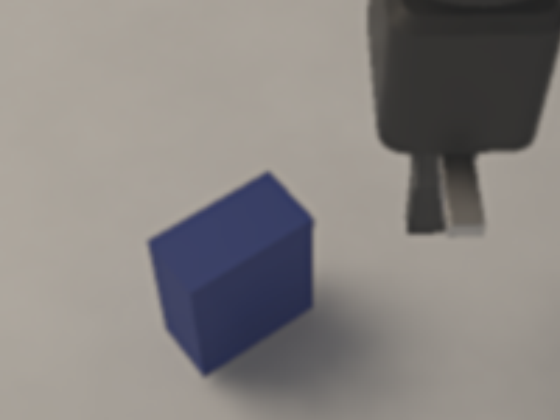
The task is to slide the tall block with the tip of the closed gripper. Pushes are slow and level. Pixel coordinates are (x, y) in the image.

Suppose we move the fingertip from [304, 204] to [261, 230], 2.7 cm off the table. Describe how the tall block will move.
It slides, and turns counterclockwise by about 10° (seen from above).
